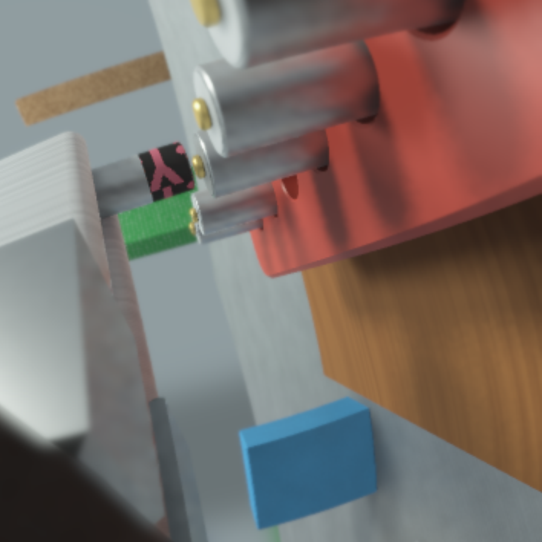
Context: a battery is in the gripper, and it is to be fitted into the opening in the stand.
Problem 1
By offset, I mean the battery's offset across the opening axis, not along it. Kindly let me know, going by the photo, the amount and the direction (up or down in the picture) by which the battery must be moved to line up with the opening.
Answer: Down, 6.5 mm

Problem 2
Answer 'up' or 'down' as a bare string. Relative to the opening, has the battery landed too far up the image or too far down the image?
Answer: up

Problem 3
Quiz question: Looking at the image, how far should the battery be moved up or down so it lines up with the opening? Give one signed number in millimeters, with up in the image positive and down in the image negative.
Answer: -6.5 mm

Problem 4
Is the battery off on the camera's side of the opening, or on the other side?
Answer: the other side

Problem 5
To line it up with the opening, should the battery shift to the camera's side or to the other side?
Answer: the camera's side

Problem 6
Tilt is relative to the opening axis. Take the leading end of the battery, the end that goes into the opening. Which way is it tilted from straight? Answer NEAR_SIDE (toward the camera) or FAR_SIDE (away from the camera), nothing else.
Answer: FAR_SIDE
